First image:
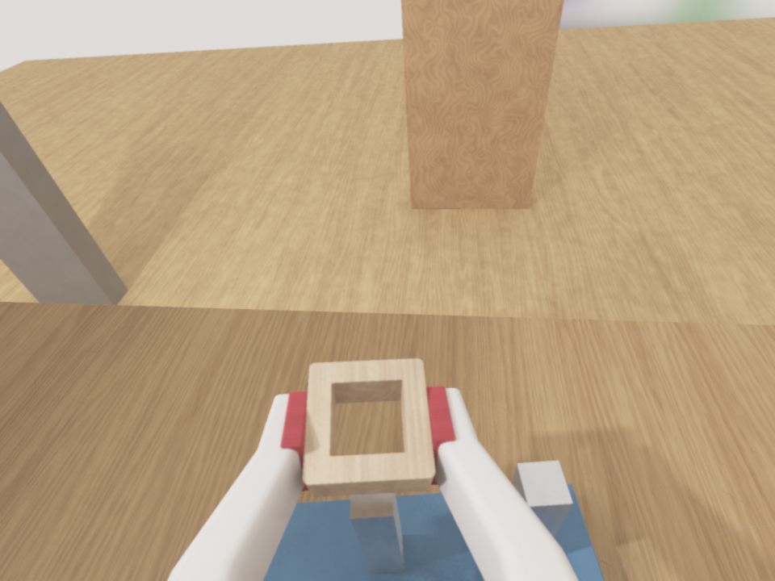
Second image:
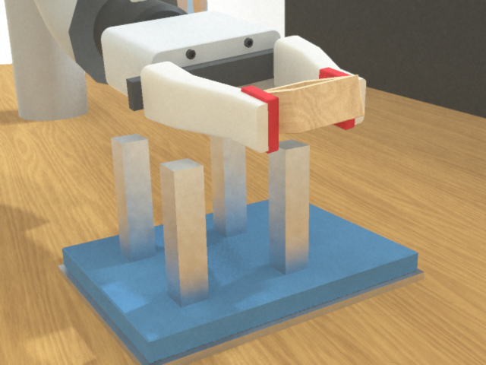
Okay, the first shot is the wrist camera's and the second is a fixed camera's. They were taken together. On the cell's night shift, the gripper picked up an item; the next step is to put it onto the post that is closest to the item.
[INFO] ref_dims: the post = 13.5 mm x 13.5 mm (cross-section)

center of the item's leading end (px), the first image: (369, 434)
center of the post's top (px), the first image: (371, 494)
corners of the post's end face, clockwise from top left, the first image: (351, 475), (391, 472), (393, 515), (350, 518)
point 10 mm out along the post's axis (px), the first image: (368, 481)
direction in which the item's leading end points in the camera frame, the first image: [-0.01, 0.59, 0.81]
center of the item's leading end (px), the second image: (307, 124)
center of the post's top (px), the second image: (288, 144)
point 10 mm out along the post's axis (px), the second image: (288, 122)
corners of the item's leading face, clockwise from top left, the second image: (250, 133), (314, 116), (366, 115), (298, 133)
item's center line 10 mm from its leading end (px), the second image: (303, 101)
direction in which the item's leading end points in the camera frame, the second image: [0.19, 0.96, 0.19]
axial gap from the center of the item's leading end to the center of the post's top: 12.0 mm
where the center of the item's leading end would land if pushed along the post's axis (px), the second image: (306, 151)
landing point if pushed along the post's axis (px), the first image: (373, 451)
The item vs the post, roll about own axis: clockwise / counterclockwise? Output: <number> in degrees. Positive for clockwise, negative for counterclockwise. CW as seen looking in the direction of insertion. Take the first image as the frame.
0
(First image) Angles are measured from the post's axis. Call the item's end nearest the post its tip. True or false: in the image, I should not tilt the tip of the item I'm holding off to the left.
True
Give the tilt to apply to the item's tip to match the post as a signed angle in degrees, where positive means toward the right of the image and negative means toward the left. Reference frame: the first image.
+2°
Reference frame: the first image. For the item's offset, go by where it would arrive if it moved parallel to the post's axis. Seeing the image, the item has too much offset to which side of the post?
The right
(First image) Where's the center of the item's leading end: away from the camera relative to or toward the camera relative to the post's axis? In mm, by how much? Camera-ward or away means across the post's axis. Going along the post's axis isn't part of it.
13.9 mm away
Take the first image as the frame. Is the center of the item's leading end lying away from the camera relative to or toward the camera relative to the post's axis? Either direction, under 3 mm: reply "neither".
away
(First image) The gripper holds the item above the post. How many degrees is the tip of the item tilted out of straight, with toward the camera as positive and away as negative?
-12°
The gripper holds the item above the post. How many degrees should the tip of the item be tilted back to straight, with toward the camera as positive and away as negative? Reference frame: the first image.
+12°
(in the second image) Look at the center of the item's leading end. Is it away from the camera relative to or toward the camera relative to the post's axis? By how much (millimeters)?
12.0 mm toward
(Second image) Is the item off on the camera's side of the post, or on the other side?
the camera's side
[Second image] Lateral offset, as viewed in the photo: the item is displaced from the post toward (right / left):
Right
